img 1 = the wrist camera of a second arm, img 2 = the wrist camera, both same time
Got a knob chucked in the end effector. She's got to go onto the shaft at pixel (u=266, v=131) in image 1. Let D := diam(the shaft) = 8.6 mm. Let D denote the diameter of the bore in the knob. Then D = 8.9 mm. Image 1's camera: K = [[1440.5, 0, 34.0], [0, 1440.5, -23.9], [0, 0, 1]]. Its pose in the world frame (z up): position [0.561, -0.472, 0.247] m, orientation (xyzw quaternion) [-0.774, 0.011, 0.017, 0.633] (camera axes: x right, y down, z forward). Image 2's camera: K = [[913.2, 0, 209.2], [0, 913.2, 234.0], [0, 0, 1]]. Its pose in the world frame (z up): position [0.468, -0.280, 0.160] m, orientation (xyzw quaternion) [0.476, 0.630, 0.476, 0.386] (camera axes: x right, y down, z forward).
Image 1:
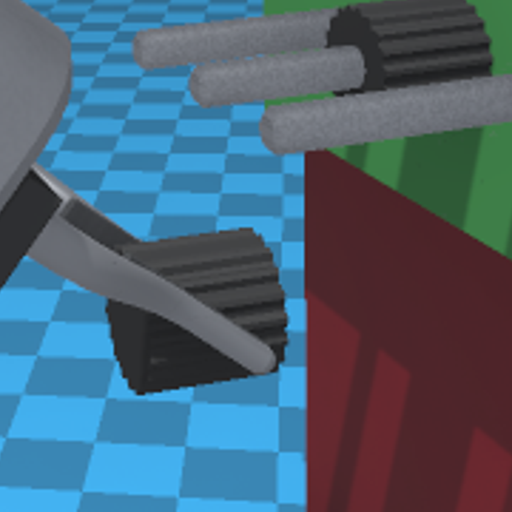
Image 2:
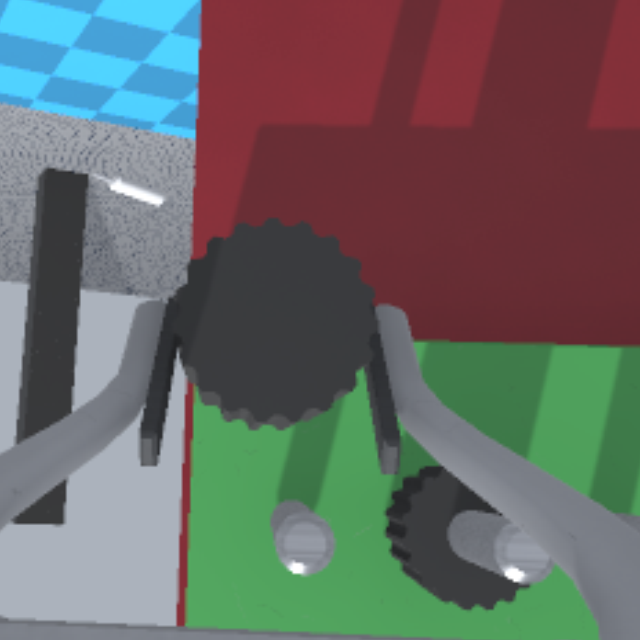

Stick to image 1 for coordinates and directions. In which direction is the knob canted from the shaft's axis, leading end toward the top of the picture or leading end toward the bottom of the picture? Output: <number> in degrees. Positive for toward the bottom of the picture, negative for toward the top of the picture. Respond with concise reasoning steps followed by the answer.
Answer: Leading end at (258, 299)
20 mm back along its center line: (148, 316)
If it were straight, that would be at (150, 318)
The difference has a component of 2.2 px toward the top of the picture
At about 6.11 px/mm, that's 2.2 / 6.11 = 0.4 mm
Its rear end leans asin(0.4 / 20) = 1° that way, so its leading end points toward the bottom of the picture
Answer: +1
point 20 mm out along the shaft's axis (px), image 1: (159, 146)
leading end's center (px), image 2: (265, 343)
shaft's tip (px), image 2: (305, 543)
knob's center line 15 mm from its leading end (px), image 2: (271, 328)
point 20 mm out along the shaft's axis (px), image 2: (313, 556)
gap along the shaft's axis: 4.8 mm
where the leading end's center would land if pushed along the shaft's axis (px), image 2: (265, 348)
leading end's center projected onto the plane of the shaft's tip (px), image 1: (284, 295)
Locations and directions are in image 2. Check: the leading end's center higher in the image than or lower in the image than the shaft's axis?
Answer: higher
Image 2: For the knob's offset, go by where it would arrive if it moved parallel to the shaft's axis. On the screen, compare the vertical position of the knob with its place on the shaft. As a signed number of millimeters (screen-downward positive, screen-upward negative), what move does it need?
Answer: +27.9 mm
